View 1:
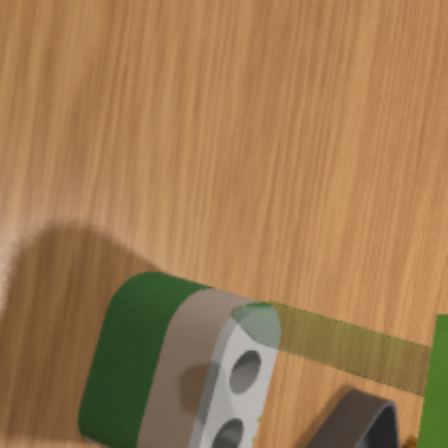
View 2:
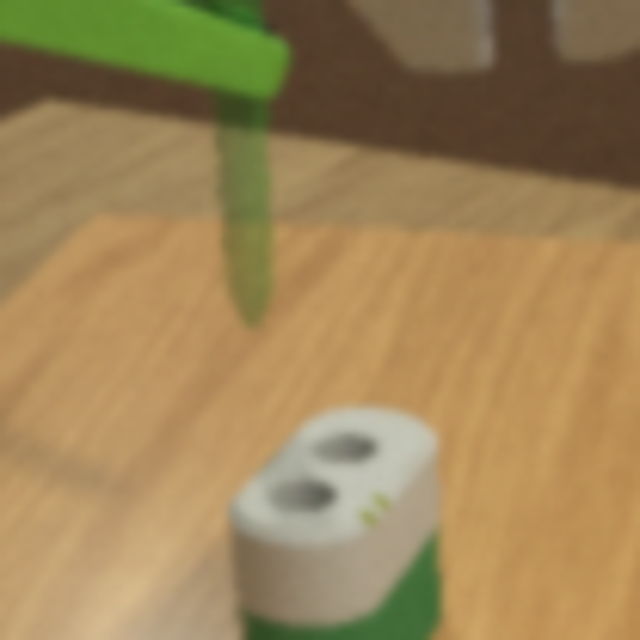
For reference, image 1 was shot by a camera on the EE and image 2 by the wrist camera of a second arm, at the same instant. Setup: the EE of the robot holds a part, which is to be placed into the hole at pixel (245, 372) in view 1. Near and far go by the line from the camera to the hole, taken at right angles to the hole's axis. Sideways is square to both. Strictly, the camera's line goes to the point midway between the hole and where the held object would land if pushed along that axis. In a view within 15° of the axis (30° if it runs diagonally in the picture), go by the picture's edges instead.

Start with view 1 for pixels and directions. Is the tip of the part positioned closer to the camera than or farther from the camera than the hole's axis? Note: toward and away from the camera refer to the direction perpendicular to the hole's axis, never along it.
Closer

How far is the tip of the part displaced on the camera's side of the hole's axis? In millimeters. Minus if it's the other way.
30.3
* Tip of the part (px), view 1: (234, 312)
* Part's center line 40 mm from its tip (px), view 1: (394, 361)
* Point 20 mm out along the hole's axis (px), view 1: (308, 393)
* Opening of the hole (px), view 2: (344, 448)
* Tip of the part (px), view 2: (253, 328)
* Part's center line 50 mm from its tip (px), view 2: (238, 71)
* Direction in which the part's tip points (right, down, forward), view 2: [-0.02, 0.92, 0.39]
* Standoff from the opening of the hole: 11.9 mm
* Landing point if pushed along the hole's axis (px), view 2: (256, 385)
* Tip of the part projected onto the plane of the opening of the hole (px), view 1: (192, 299)

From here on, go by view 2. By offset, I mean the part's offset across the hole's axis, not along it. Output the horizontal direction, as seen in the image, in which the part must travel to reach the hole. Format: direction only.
right
